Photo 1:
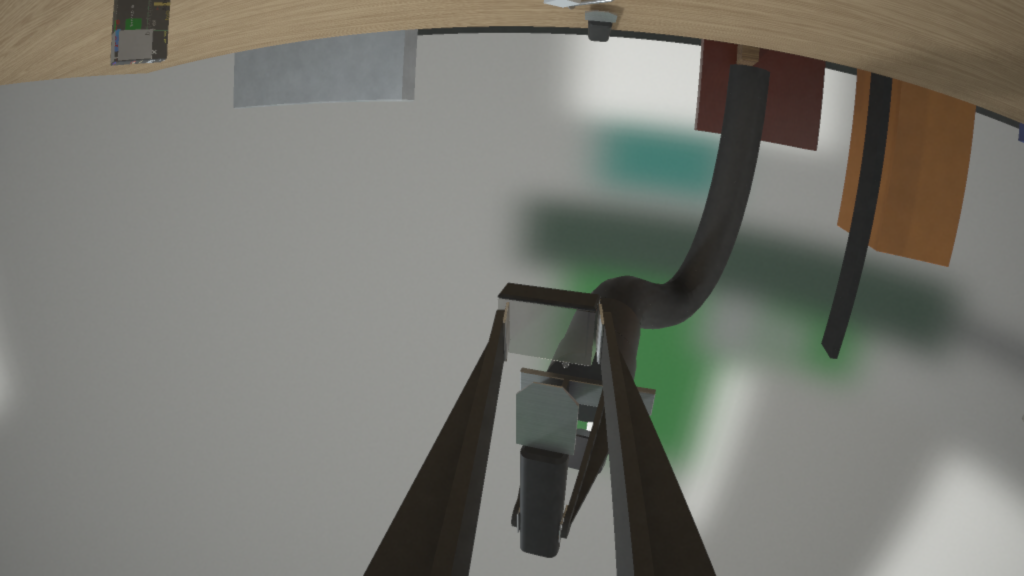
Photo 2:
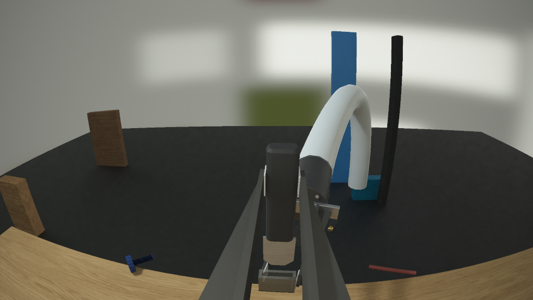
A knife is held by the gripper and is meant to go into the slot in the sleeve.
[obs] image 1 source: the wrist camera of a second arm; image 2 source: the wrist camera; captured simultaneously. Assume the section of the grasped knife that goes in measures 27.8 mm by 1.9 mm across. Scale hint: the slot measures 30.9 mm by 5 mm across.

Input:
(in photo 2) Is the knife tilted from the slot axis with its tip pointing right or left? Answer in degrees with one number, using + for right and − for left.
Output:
0.2
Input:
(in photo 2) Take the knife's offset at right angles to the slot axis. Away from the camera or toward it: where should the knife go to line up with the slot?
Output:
Away from it
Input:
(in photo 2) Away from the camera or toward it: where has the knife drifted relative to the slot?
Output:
Toward it
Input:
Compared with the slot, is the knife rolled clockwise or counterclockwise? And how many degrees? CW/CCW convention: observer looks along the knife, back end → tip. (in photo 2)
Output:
0.0 degrees
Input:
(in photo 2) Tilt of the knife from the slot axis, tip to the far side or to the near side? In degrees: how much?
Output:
Near side, 0.1 degrees
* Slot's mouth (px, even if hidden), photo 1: (547, 351)
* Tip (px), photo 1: (547, 384)
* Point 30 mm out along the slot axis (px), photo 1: (545, 408)
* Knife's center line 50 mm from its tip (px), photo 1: (544, 465)
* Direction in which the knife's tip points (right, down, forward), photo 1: [-0.01, -0.90, -0.44]
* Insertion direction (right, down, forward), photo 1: [-0.01, -0.90, -0.44]
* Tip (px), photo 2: (278, 264)
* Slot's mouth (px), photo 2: (277, 274)
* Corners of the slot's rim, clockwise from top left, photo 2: (262, 271), (293, 273), (293, 276), (261, 275)
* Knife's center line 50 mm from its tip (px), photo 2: (280, 227)
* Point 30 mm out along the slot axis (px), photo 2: (278, 255)
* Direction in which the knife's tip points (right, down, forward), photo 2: [0.00, 0.90, 0.44]
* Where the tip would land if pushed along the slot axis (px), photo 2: (277, 275)
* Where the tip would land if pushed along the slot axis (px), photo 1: (549, 349)
